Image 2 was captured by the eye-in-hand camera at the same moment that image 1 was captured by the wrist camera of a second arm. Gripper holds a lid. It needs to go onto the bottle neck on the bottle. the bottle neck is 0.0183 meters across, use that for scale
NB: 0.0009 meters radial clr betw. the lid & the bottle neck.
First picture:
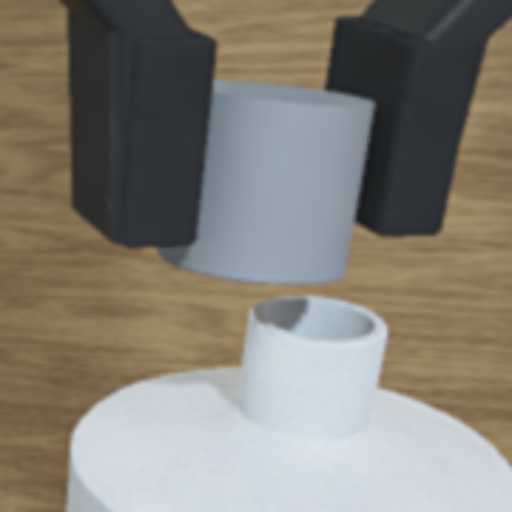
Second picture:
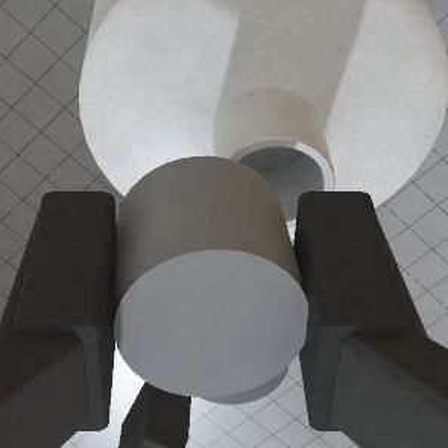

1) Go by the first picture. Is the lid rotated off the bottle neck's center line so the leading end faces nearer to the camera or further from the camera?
nearer

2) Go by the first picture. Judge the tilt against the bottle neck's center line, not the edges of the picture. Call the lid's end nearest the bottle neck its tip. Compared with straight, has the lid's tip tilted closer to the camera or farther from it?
Closer to the camera.

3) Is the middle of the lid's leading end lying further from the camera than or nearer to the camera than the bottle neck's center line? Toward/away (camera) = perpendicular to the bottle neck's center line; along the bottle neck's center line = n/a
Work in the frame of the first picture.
nearer

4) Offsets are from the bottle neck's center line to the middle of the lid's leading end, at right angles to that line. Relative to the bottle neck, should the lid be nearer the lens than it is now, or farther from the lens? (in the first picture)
Farther

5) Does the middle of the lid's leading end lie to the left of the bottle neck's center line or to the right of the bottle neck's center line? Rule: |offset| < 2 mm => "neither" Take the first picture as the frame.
left

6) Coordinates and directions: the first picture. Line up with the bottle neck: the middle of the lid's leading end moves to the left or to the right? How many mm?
right, 10 mm
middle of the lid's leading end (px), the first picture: (250, 262)
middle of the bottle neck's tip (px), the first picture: (318, 318)
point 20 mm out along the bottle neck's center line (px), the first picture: (344, 164)
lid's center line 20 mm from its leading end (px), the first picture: (273, 93)
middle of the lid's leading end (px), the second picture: (200, 225)
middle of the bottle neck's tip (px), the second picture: (274, 186)
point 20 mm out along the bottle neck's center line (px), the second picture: (289, 285)
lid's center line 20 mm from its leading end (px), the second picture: (212, 326)
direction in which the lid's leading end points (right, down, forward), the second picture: [-0.05, -0.46, 0.89]
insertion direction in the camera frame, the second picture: [0.00, -0.54, 0.84]
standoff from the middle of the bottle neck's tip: 8 mm
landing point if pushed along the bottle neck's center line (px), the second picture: (198, 187)
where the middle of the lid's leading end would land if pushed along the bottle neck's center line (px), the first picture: (241, 324)
